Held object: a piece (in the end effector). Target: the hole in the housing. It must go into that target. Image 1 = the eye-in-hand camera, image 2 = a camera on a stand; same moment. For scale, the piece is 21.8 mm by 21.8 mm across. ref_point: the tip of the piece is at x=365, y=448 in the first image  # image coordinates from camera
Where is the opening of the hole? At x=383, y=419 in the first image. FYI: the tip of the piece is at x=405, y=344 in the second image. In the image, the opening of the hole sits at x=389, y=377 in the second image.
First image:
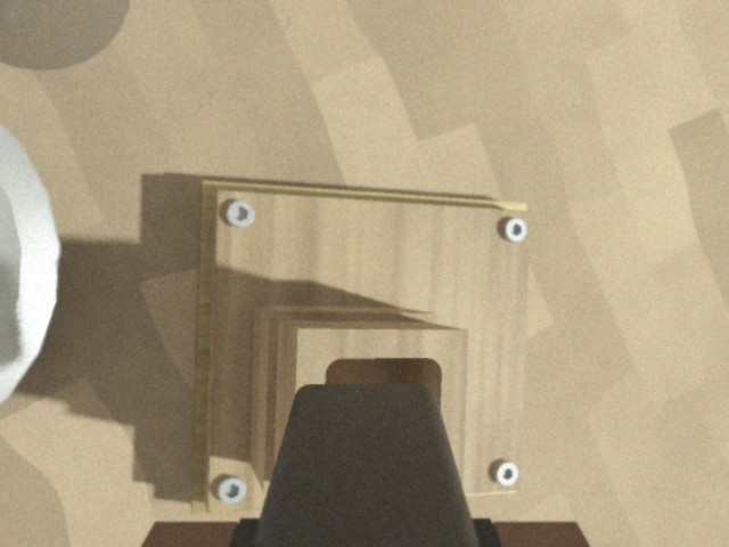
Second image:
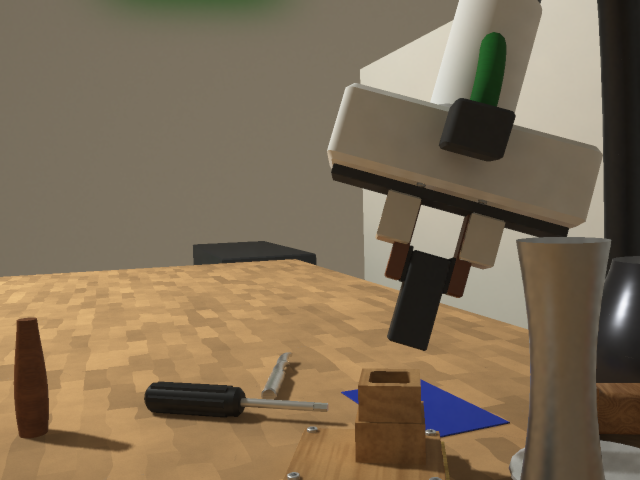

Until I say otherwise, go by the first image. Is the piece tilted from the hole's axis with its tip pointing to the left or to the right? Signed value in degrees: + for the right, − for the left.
+16.9
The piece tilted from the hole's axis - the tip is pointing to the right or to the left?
right
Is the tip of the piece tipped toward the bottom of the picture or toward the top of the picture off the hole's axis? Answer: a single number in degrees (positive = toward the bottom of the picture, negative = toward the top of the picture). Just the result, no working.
-9.6
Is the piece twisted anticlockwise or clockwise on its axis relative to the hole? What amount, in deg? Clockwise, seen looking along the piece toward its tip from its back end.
3.4° anticlockwise
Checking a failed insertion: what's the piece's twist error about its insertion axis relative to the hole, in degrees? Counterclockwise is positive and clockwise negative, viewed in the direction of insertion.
3.4°
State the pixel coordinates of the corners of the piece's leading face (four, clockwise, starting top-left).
x=300, y=387, x=430, y=387, x=427, y=506, x=303, y=506
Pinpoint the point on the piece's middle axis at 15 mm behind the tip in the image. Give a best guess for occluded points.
x=365, y=495
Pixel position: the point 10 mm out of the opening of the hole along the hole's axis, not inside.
x=402, y=431
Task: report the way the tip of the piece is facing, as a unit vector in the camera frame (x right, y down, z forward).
[0.00, -0.19, 0.98]
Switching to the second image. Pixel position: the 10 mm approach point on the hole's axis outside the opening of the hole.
x=389, y=359
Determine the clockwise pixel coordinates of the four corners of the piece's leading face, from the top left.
x=387, y=338, x=421, y=348, x=425, y=351, x=389, y=340
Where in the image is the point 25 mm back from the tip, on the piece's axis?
x=417, y=301
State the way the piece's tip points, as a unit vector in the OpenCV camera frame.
[-0.28, 0.96, -0.07]
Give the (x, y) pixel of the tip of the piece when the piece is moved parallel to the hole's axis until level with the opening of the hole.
x=406, y=377
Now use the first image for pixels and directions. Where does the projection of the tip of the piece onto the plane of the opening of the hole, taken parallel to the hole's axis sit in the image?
x=335, y=422
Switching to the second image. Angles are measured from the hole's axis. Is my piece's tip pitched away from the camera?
No.
